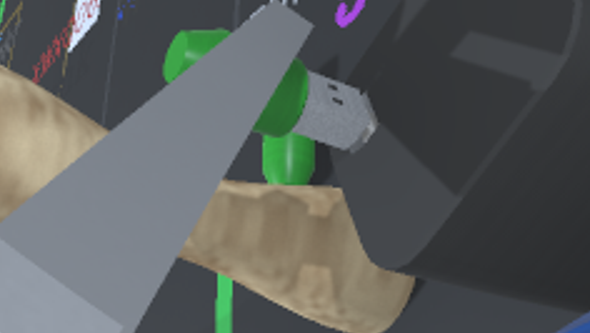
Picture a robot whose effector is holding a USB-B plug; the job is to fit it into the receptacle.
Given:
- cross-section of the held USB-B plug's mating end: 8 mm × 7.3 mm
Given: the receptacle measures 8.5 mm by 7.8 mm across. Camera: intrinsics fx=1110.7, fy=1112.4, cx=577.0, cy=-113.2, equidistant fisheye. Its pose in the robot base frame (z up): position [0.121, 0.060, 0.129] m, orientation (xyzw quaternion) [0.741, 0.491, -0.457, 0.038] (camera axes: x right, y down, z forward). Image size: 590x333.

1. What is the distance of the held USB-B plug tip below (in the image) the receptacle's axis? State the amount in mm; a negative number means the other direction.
-0.1
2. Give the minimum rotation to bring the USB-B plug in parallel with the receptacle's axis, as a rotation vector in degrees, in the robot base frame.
[0, 1, 0]
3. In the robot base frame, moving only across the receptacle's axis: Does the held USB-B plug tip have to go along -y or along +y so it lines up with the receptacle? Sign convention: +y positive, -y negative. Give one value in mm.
-0.1
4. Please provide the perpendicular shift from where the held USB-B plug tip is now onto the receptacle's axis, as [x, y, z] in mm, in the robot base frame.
[0.1, -0.1, 0.0]
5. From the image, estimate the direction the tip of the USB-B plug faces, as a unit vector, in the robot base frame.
[0.01, 0.00, -1.00]
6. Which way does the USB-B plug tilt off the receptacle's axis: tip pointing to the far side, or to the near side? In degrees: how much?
near side, 1 degree
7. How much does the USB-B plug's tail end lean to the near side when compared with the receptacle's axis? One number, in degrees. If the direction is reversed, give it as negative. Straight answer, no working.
-1
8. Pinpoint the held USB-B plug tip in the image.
(353, 122)
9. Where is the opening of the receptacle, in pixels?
(359, 125)
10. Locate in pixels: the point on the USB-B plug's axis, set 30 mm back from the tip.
(184, 60)
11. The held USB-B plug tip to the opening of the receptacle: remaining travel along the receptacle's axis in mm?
1.1 mm
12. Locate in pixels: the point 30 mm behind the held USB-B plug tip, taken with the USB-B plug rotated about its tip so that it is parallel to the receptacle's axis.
(184, 61)
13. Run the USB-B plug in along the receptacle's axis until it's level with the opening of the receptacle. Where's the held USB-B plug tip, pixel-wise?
(359, 124)
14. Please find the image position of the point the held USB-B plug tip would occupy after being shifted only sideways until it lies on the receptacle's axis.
(353, 123)
